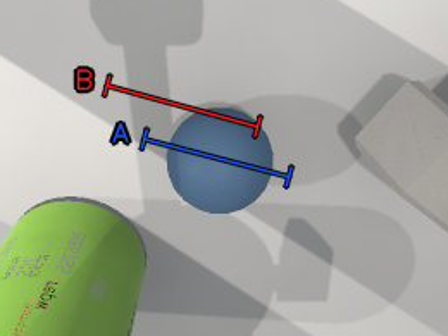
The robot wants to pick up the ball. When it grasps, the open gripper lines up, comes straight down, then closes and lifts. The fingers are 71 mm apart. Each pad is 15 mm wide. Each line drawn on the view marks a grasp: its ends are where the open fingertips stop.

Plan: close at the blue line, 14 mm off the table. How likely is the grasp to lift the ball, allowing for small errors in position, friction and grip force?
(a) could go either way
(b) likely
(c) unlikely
b
